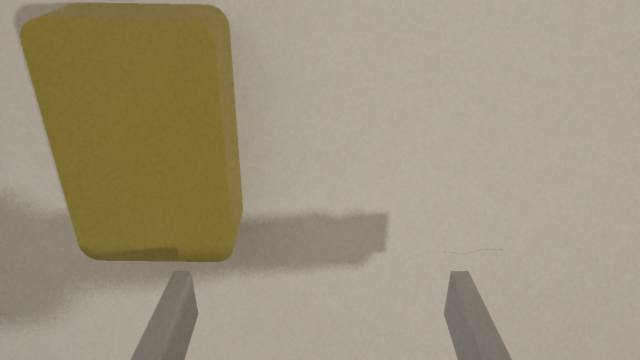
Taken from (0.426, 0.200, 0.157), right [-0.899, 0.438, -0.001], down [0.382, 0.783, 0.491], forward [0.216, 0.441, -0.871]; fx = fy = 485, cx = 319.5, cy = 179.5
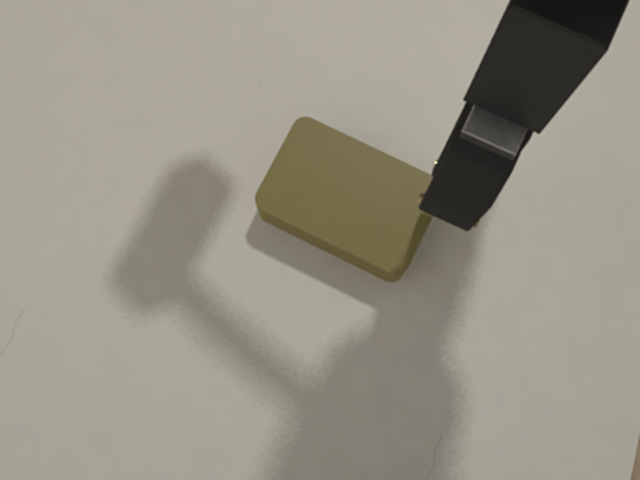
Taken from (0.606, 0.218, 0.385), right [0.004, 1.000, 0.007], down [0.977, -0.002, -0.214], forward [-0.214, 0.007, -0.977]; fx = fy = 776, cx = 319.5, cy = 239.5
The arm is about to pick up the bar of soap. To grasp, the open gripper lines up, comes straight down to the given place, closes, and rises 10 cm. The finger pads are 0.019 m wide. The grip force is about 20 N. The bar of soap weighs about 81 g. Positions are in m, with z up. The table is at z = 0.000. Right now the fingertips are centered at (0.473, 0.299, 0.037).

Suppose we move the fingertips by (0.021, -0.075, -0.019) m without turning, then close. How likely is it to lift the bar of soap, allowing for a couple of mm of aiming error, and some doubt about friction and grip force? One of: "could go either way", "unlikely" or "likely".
likely
